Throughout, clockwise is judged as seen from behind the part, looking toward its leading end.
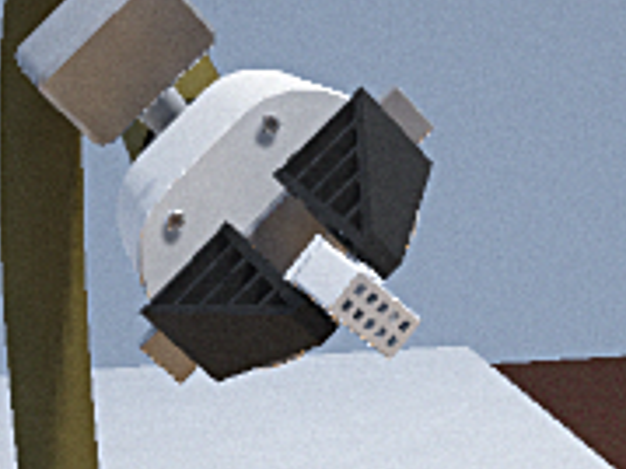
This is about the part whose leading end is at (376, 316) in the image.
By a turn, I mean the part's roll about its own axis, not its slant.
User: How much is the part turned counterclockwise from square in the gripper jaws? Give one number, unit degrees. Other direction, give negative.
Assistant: -5
